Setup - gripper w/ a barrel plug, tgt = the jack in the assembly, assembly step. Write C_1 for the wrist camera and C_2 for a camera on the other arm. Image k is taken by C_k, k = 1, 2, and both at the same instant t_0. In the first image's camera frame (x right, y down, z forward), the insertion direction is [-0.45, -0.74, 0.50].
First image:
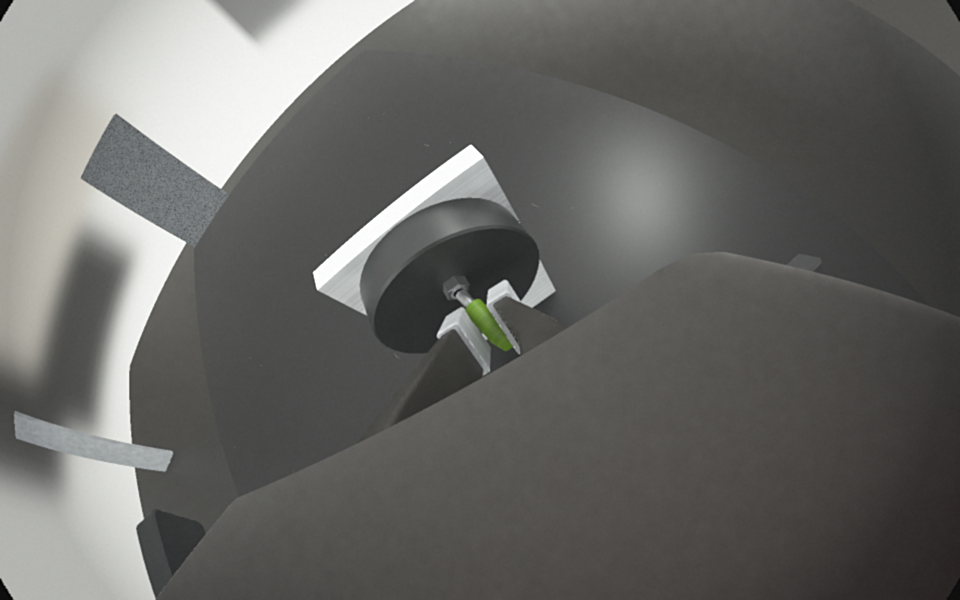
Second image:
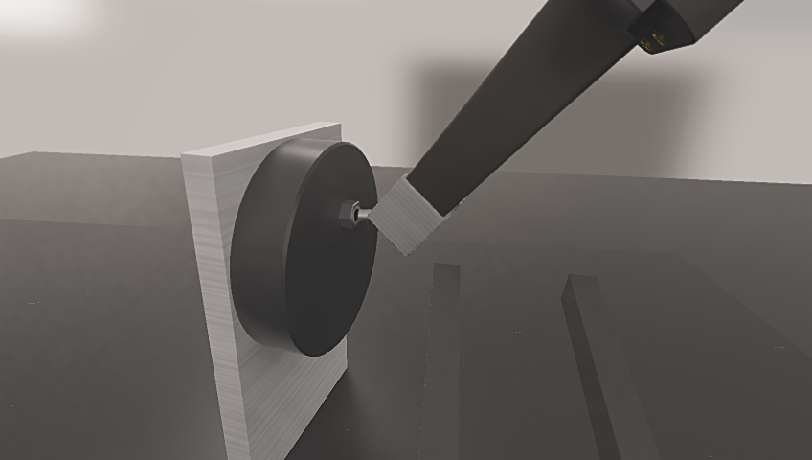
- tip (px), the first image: x=459, y=293
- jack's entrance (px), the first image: x=459, y=292
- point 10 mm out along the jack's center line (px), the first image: x=468, y=308
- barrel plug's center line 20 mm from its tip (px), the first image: x=485, y=320
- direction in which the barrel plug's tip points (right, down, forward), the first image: [-0.60, -0.61, 0.52]
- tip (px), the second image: x=357, y=215
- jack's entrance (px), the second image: x=356, y=214
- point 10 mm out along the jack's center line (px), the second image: x=377, y=217
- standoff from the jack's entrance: 0.5 mm
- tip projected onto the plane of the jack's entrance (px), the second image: x=356, y=214
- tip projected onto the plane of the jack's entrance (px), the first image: x=459, y=292
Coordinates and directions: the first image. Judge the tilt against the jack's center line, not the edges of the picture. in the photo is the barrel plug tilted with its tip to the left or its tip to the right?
left
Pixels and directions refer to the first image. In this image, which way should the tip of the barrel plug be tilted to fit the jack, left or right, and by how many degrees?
Right, 11 degrees
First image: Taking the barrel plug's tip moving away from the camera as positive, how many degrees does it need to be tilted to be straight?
-3°
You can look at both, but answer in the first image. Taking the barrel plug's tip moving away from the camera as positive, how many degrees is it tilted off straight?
3°
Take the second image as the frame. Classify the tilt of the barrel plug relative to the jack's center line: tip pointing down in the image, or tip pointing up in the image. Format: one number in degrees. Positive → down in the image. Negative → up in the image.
4
